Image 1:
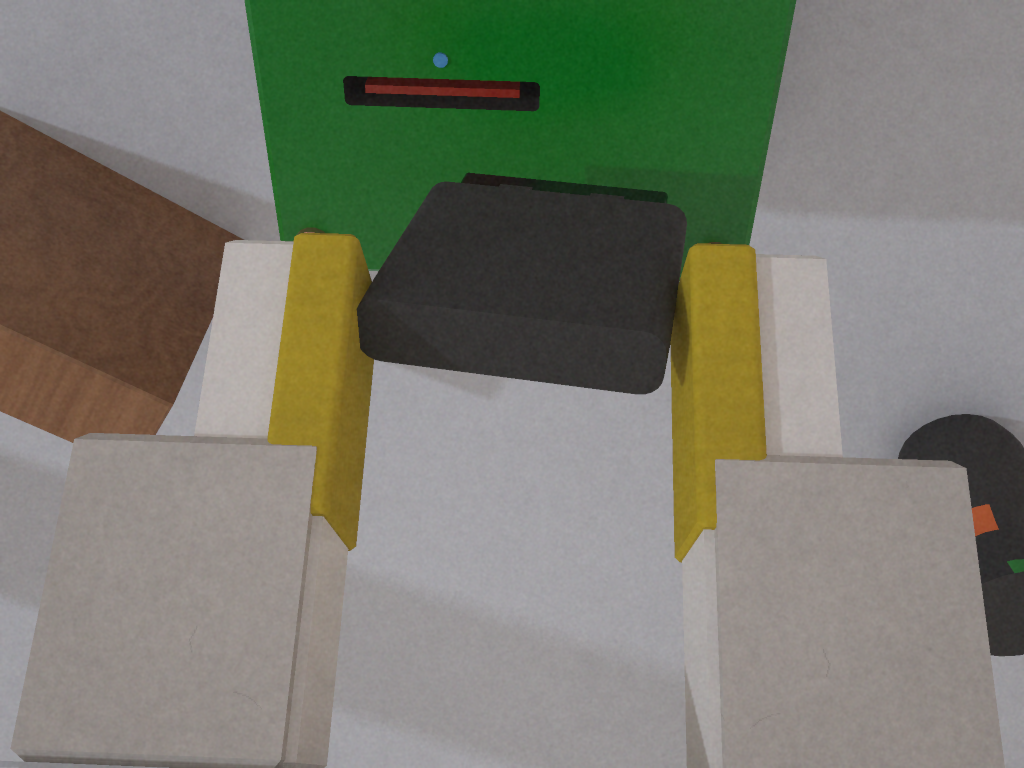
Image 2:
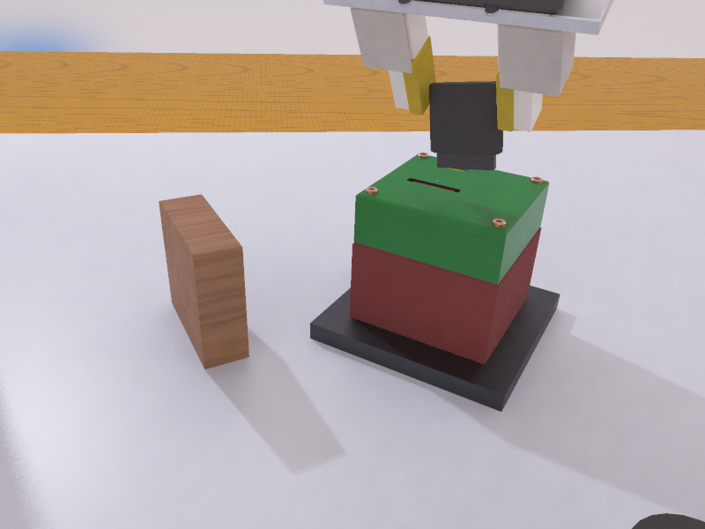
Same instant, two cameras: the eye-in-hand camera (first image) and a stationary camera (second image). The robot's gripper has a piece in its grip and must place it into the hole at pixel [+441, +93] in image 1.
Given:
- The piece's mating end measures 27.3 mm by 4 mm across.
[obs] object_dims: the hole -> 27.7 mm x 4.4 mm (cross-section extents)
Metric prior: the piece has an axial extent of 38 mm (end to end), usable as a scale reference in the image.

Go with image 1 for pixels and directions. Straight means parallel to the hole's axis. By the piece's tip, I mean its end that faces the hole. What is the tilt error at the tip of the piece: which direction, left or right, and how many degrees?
Right, 10°
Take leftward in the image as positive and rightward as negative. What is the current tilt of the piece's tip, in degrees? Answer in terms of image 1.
-10°
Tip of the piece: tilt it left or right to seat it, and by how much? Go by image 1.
Left by 10°
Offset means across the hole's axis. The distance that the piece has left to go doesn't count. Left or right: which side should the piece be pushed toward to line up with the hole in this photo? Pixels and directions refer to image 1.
left
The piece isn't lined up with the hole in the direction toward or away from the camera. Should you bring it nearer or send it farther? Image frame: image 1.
Nearer
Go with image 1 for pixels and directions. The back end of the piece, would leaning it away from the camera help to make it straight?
Yes
